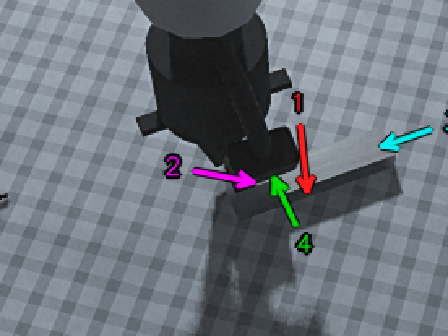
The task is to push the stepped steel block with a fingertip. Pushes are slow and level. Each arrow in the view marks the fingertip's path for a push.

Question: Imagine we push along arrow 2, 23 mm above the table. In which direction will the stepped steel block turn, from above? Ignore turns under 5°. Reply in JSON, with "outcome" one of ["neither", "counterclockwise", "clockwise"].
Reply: {"outcome": "counterclockwise"}
